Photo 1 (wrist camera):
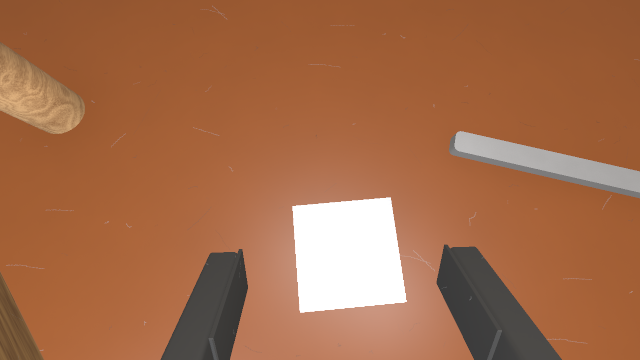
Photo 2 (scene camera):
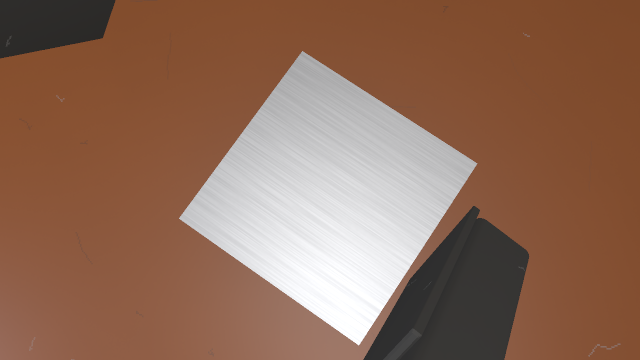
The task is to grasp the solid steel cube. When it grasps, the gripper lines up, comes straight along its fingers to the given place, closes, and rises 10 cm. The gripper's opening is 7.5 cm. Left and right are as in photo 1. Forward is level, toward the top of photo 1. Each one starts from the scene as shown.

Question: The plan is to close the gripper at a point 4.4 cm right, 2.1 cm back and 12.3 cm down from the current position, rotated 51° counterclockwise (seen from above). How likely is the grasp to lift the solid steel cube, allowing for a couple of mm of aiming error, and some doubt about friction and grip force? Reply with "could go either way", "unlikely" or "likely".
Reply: unlikely

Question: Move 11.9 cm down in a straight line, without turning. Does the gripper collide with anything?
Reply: Yes

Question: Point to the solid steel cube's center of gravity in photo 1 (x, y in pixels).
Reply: (343, 253)
